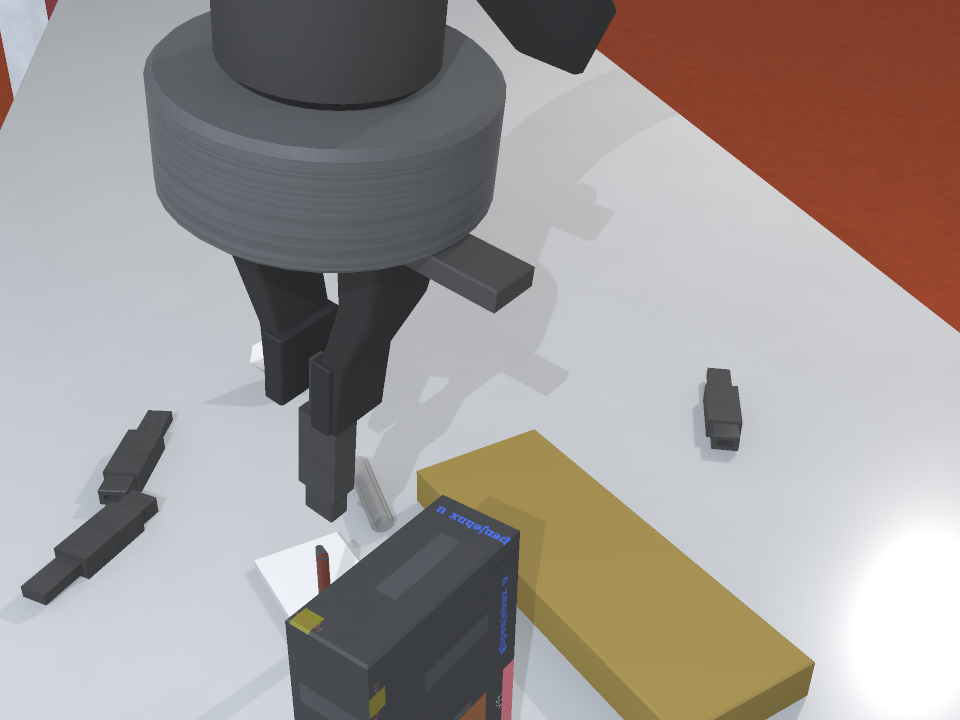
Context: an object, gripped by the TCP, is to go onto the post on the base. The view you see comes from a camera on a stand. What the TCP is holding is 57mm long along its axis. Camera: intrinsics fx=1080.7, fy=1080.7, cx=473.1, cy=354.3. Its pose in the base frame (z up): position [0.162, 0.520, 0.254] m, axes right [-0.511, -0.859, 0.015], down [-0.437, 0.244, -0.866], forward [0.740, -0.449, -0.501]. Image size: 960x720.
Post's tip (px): [321, 551]
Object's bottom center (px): [326, 507]
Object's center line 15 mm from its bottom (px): [326, 472]
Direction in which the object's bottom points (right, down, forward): [-0.10, 0.77, 0.64]
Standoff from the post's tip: 17.4 mm
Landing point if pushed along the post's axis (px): [329, 553]
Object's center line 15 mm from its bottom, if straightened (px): [323, 466]
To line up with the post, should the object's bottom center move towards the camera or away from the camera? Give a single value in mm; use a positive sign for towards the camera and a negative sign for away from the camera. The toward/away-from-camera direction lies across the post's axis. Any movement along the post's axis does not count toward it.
-1.2
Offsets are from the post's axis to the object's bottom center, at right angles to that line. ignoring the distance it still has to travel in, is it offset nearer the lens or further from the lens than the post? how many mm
nearer the lens, 1.2 mm
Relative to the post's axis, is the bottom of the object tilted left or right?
Left
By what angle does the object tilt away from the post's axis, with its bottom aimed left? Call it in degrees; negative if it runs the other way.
3
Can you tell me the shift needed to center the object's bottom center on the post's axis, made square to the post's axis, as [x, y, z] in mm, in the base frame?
[1.9, 1.5, 0.0]
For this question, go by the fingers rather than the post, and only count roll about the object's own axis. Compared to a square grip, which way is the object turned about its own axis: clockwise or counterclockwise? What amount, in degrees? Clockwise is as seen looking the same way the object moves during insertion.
0 deg
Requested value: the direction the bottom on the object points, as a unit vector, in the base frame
[0.19, -0.01, -0.98]
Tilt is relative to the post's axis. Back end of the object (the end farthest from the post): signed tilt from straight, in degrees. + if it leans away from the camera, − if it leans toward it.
-10°
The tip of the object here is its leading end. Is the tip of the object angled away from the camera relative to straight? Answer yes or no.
yes
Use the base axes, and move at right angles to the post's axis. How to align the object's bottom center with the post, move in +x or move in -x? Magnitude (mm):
1.9 mm +x
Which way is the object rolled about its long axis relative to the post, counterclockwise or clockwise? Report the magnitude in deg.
22 deg counterclockwise
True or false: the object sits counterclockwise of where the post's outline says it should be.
True.
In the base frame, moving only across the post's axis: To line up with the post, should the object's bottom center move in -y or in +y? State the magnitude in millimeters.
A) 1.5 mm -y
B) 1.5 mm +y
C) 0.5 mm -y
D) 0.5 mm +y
B
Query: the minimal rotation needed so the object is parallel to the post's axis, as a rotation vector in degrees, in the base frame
[1, 11, 0]
